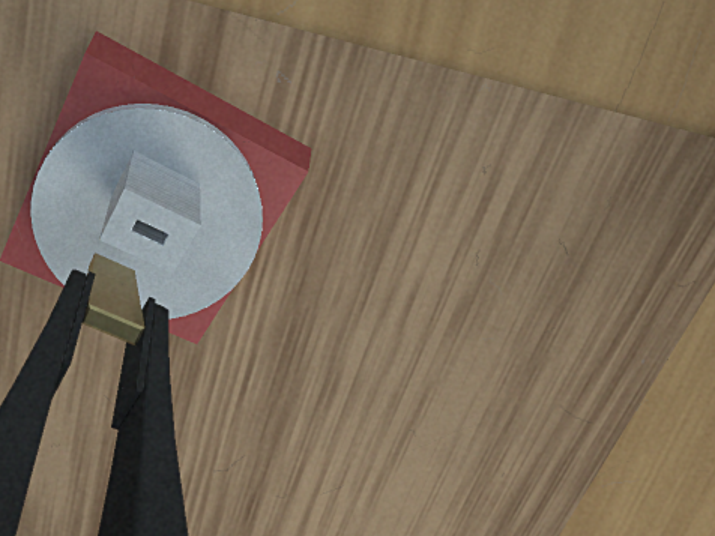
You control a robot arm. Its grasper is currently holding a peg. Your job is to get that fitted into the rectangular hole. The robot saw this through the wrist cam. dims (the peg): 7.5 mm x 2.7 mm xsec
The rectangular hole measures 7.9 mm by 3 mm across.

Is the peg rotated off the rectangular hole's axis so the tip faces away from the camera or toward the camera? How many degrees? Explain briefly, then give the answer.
If it were straight, the peg would be seen about 30° from end-on
It's seen about 12° from end-on
Its tail end leans 30 - 12 = 18° toward the camera, so its tip points away from the camera
=> away, 18 degrees

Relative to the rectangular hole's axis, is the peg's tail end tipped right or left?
right

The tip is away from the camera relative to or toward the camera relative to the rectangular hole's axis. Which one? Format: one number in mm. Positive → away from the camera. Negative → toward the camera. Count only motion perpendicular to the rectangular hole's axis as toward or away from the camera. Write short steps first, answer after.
Tip at (111, 267), rectangular hole at (149, 232)
Gap along the axis ≈ 35.4 mm
Pushed straight in, it lands at (128, 190)
Its miss has a component of 38.0 px toward the camera
Scale that way ≈ 4.09 px/mm
Offset = 38.0 / 4.09 = 9.3 mm
=> -9.3

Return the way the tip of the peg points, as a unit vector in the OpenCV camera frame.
[-0.15, -0.27, 0.95]

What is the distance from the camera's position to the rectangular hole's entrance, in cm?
14.9 cm

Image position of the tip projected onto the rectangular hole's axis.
(138, 317)
